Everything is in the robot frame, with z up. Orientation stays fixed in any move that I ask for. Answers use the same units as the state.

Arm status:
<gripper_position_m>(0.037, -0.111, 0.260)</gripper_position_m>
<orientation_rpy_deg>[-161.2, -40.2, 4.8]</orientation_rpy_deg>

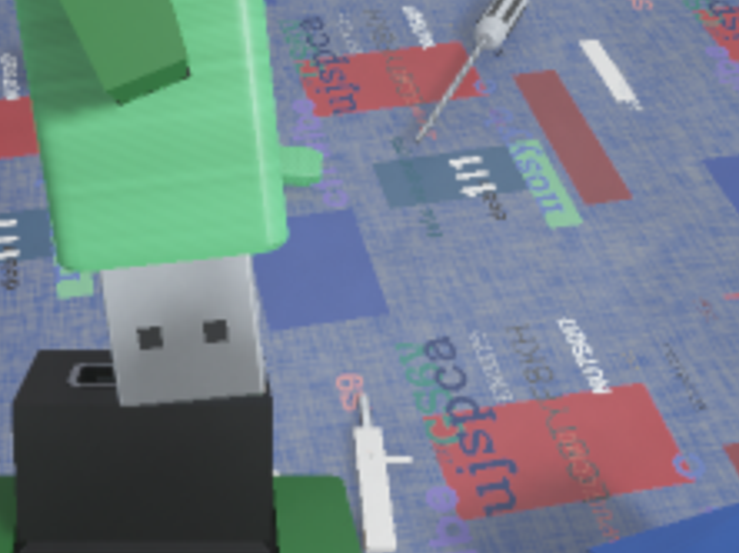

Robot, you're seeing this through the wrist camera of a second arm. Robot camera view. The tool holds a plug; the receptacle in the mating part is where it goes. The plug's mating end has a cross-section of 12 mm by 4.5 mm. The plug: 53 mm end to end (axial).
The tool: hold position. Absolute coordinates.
(0.037, -0.111, 0.260)
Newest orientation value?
[-161.2, -40.2, 4.8]
